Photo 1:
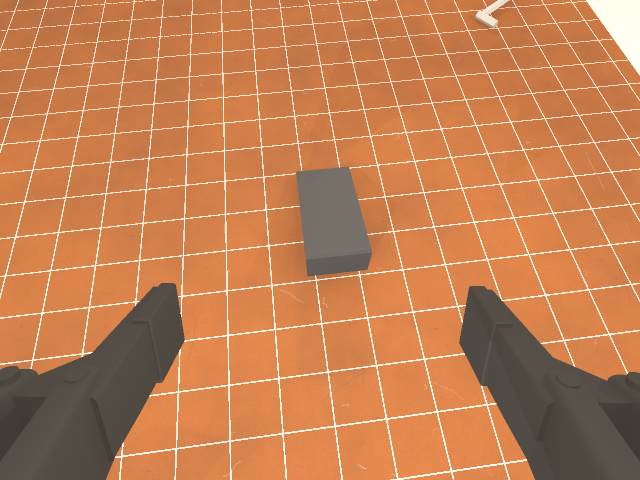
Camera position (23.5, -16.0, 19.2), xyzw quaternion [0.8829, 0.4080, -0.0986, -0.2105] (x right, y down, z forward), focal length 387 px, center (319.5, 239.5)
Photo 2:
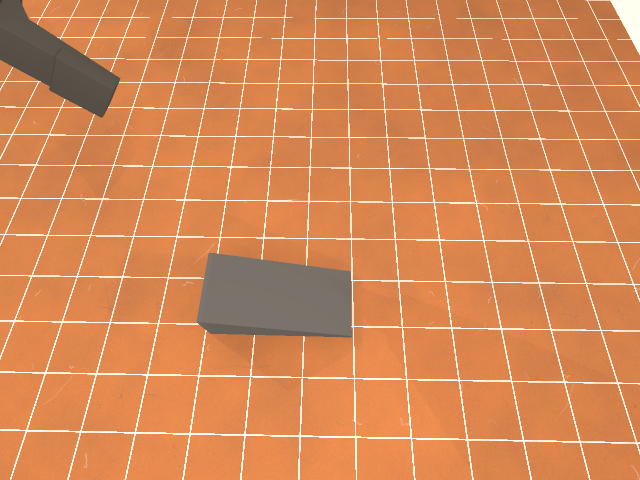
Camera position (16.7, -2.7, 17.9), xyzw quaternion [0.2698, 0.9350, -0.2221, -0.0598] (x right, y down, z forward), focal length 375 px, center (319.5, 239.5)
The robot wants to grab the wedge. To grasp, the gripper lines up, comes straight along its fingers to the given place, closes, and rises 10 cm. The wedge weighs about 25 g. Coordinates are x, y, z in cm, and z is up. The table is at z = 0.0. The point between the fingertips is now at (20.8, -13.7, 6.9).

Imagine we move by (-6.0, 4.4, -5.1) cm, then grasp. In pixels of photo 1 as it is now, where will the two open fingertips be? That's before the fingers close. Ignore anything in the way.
(225, 203) and (398, 204)

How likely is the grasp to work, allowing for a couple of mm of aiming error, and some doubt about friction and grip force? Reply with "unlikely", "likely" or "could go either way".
likely

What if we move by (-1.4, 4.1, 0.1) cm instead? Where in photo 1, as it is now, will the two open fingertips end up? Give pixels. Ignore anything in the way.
(255, 213) and (506, 215)

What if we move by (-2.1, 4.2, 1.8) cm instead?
(239, 172) and (514, 174)

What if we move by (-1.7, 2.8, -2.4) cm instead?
(235, 255) and (456, 257)

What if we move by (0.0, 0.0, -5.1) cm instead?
(218, 345) and (425, 347)

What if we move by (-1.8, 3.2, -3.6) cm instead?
(246, 260) and (451, 261)

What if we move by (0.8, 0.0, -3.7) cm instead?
(220, 352) and (448, 354)

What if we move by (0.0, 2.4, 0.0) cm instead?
(240, 269) and (508, 271)
